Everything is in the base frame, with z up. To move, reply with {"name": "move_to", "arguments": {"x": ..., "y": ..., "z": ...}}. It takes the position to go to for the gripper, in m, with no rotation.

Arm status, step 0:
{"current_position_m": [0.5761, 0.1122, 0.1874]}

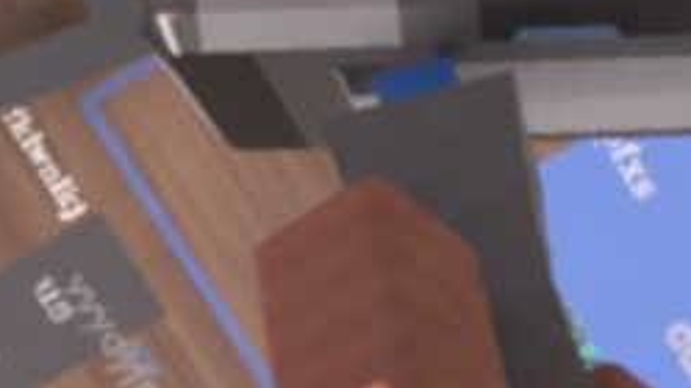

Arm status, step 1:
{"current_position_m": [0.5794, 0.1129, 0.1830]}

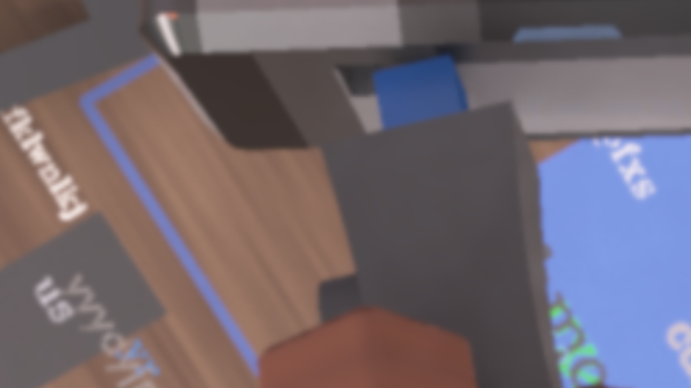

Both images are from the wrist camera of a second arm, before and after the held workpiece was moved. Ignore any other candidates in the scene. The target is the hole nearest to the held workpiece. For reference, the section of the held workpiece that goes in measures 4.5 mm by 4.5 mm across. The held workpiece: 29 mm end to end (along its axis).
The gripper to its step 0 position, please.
{"name": "move_to", "arguments": {"x": 0.5761, "y": 0.1122, "z": 0.1874}}
